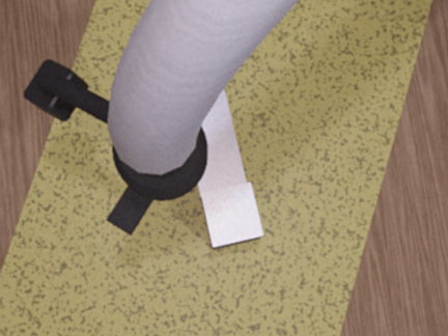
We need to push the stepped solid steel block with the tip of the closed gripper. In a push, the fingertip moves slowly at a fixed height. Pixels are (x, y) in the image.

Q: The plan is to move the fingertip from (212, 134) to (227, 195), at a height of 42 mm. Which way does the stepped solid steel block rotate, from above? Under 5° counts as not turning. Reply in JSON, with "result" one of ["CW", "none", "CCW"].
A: {"result": "none"}

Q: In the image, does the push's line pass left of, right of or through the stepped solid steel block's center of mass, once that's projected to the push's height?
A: Through it

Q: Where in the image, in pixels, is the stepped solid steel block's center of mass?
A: (224, 191)

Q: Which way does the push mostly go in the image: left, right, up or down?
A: down
